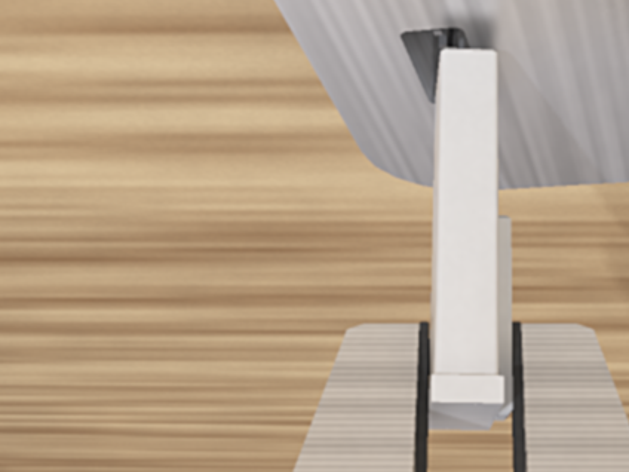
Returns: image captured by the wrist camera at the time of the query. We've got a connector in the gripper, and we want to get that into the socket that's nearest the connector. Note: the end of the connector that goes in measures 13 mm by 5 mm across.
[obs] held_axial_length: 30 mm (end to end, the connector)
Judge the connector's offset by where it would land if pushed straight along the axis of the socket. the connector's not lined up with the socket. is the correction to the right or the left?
to the left
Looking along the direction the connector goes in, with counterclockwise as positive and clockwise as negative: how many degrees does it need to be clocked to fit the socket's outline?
14°
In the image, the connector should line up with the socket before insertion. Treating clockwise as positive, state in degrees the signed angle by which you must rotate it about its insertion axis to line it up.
-14°
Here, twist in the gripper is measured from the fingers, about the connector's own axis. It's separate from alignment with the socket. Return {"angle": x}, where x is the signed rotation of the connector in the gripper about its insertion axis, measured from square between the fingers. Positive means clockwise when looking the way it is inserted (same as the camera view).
{"angle": 4}
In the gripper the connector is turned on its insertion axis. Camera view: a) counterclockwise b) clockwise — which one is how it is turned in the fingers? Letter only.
b
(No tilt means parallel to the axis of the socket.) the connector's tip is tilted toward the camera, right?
yes
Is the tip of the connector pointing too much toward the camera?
Yes
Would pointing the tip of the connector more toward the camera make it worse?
Yes
